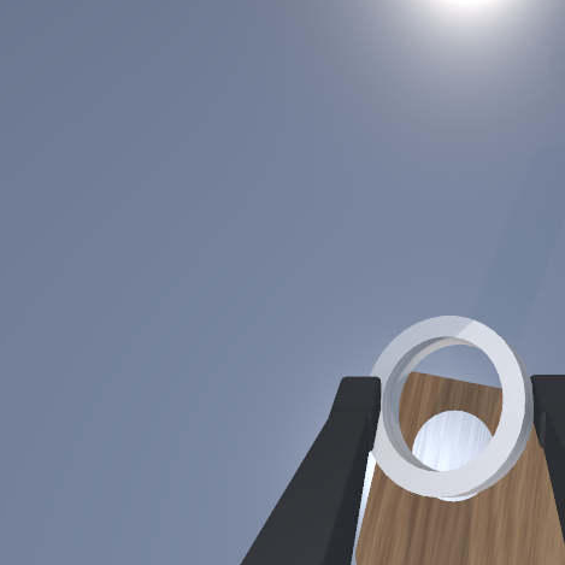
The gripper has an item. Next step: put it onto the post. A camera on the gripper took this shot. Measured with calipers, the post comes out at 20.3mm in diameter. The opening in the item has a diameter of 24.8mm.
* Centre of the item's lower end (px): (454, 405)
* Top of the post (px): (454, 454)
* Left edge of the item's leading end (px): (380, 409)
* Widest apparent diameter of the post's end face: 91 px
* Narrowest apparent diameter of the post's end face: 84 px
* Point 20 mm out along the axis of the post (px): (459, 451)
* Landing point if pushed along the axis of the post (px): (448, 418)
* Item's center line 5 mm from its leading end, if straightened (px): (455, 403)
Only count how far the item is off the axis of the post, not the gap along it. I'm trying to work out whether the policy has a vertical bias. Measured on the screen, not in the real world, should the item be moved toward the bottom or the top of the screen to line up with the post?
Bottom
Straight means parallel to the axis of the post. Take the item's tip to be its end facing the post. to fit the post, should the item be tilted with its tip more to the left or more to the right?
left
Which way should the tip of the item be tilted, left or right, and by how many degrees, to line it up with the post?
Left, 24 degrees
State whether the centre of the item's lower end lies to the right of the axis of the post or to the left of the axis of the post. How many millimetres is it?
Left, 1.7 mm
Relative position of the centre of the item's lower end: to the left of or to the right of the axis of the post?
Left
